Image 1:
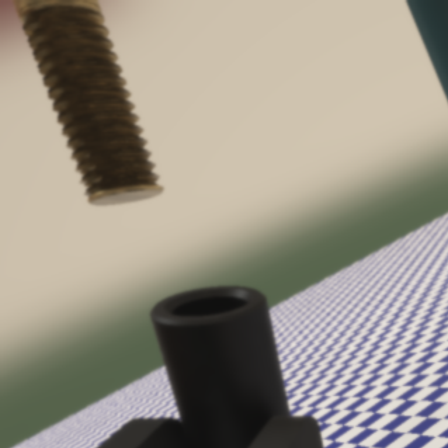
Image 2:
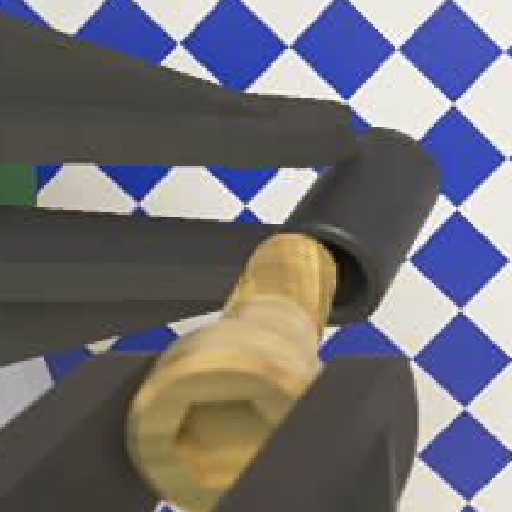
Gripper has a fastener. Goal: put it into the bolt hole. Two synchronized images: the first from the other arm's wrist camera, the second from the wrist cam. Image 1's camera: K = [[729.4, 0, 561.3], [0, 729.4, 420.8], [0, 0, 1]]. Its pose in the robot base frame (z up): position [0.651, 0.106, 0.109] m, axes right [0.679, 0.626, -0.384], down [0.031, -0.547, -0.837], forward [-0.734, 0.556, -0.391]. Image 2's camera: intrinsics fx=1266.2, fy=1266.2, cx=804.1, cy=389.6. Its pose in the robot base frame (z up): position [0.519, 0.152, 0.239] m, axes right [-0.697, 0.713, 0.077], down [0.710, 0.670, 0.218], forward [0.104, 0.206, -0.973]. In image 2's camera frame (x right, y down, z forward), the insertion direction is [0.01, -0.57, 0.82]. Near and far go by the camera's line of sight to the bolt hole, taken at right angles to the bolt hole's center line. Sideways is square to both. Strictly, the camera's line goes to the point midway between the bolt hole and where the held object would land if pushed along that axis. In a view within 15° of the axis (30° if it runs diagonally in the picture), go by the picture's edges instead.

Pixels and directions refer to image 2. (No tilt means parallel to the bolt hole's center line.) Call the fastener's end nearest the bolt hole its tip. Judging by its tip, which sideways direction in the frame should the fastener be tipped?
Right
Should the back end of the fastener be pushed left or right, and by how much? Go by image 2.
Left, 4.1°
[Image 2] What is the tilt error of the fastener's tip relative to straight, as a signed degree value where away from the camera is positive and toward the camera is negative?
+19.0°
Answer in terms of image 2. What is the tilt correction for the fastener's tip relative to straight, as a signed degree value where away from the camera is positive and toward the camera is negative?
-19.0°
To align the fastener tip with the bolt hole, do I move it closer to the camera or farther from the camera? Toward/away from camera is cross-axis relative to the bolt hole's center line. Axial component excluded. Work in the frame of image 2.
Farther
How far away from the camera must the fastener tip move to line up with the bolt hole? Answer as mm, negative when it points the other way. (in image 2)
+7.2
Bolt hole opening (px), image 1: (209, 302)
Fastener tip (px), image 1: (127, 198)
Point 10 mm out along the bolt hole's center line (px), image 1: (187, 215)
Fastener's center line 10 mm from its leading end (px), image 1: (93, 104)
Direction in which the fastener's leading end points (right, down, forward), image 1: [0.22, 0.94, 0.24]
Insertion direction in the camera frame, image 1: [0.00, 0.87, 0.49]
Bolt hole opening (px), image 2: (322, 278)
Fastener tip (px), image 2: (293, 272)
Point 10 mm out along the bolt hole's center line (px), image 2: (289, 329)
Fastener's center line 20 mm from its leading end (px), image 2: (265, 344)
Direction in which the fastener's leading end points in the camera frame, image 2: [-0.25, -0.37, 0.89]
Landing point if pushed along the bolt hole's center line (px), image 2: (332, 216)
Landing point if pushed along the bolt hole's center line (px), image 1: (155, 295)
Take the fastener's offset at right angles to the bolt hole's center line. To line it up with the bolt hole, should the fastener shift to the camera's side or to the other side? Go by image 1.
the camera's side
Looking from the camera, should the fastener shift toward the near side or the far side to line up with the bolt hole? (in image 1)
Near side
